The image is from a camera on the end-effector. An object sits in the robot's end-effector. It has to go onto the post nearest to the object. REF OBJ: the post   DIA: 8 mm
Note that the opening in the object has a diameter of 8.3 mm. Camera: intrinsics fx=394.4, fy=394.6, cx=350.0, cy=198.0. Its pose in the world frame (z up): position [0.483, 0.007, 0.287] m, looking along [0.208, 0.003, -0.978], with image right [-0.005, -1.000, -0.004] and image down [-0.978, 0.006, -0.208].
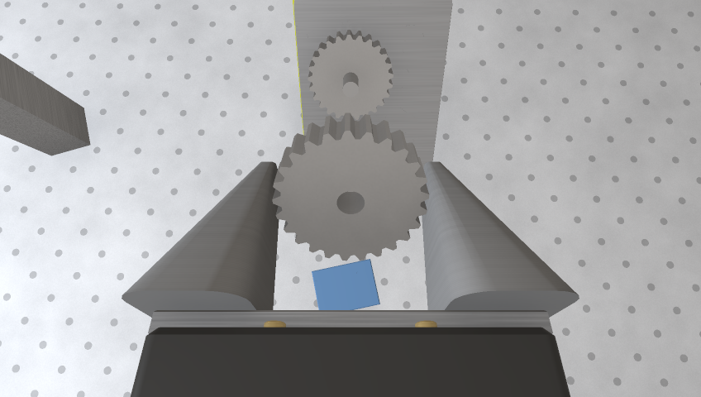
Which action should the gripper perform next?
It's lined up and straight, so guide it straight on.

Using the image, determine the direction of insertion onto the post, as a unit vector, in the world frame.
[0.72, 0.00, -0.69]

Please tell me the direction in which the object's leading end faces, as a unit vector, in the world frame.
[0.72, 0.00, -0.69]

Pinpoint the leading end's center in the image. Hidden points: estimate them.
[350, 181]

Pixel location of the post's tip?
[350, 89]

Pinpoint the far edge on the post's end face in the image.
[350, 97]

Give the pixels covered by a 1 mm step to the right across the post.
2.0

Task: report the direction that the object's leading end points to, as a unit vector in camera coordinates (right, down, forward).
[0.00, -0.56, 0.83]

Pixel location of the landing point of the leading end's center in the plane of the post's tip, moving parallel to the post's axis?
[350, 89]

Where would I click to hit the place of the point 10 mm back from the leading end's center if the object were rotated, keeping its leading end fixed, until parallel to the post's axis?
[350, 198]
